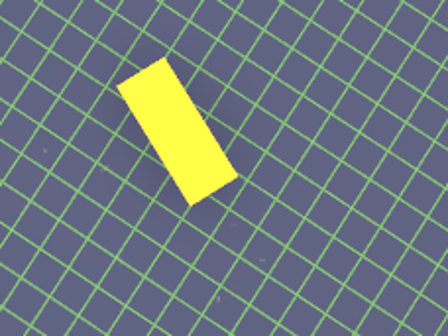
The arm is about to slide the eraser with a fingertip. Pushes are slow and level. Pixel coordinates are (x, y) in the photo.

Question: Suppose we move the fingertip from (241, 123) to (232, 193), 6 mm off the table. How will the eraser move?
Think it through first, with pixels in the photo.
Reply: In the photo, it goes mostly down.
The center of mass is at (176, 131).
The push's line passes right of the center of mass.
Pushing down, right of the center of mass, turns it clockwise.
Answer: It slides, and turns clockwise by about 20° (seen from above).
